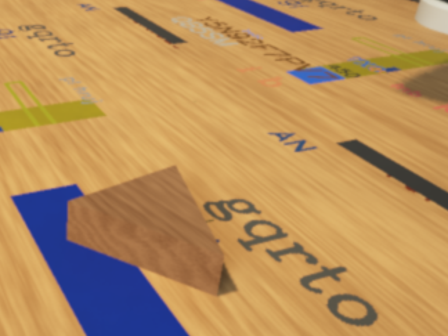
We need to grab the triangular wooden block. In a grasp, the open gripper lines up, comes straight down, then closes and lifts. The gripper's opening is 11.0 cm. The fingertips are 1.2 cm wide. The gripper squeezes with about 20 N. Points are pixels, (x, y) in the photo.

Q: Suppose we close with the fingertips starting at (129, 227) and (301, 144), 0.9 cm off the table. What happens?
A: A finger hits the triangular wooden block on the way in.
